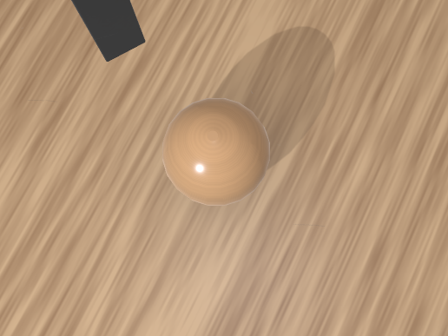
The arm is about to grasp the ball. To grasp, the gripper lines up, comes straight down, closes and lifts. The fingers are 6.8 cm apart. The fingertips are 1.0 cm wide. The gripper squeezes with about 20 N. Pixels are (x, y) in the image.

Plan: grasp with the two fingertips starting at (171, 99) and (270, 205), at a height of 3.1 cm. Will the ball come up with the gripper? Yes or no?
Yes
